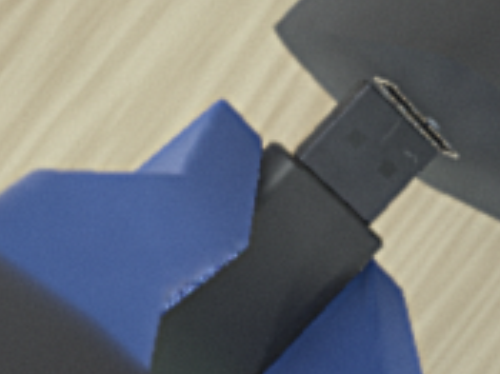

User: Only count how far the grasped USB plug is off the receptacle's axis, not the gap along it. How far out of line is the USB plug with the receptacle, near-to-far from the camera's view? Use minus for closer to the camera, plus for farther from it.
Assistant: -5.6 mm

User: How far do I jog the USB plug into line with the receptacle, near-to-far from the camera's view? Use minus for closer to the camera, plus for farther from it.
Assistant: +5.6 mm

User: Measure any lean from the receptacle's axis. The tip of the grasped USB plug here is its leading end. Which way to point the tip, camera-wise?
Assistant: Away from the camera.

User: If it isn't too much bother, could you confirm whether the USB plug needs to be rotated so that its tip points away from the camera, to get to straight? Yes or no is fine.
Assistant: Yes

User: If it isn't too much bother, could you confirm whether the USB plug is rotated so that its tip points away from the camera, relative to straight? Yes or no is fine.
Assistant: No

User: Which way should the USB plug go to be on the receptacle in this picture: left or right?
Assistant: right

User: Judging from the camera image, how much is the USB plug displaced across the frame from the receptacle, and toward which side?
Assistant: 1.7 mm toward the left
